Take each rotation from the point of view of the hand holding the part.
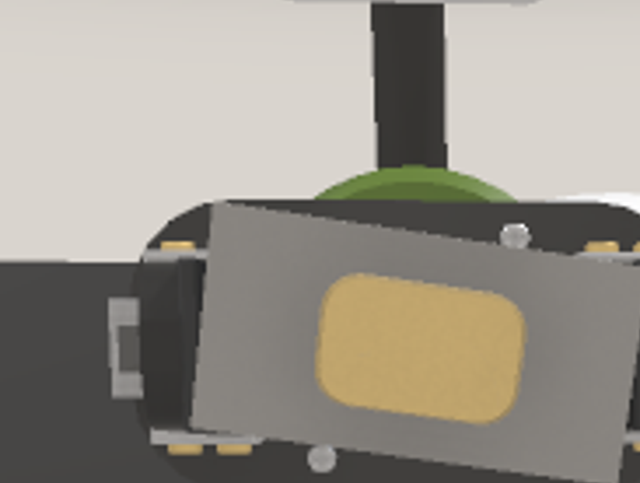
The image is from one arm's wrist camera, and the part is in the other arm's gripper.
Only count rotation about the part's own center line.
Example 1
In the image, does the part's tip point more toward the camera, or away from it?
Toward
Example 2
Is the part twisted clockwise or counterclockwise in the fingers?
Counterclockwise
